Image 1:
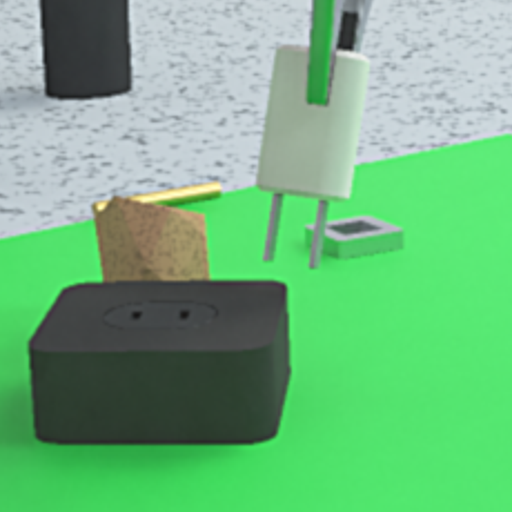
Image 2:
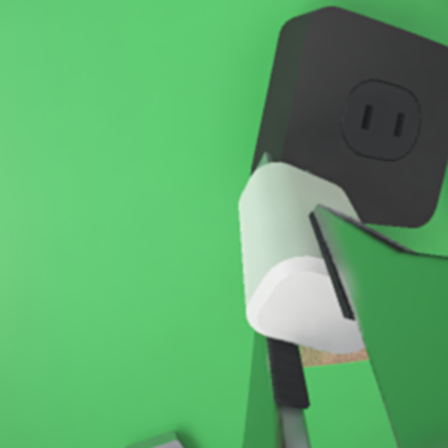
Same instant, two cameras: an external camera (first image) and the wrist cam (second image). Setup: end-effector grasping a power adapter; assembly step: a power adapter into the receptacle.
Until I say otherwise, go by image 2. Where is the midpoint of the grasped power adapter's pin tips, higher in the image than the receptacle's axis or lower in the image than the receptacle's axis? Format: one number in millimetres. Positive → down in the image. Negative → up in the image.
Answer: +23
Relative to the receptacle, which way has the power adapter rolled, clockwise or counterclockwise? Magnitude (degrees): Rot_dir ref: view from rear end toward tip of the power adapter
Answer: 11.3 degrees clockwise
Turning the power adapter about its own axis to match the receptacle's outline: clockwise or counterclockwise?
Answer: counterclockwise
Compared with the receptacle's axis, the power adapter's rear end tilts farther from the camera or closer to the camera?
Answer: closer
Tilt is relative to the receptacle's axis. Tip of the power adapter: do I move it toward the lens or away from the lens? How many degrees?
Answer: Toward the lens, 8.8°
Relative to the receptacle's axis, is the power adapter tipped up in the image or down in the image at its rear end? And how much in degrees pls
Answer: 14.9 degrees down
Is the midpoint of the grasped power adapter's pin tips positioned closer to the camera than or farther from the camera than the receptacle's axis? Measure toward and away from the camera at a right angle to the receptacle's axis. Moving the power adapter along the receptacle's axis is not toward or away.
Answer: closer
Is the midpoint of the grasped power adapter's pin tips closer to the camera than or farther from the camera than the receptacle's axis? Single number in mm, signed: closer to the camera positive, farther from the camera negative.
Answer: +32
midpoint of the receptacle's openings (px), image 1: (159, 315)
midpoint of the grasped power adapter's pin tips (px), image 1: (290, 265)
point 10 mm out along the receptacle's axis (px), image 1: (157, 278)
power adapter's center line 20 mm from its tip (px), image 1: (302, 191)
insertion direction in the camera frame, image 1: [0.07, 0.97, 0.25]
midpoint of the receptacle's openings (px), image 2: (383, 121)
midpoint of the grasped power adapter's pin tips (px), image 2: (283, 171)
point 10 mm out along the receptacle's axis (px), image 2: (401, 124)
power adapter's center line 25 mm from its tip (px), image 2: (297, 216)
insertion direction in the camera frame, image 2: [-0.25, -0.12, 0.96]
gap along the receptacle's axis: 8 mm
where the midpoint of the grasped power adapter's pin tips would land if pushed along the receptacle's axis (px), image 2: (274, 166)
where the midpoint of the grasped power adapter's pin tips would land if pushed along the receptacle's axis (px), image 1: (291, 292)
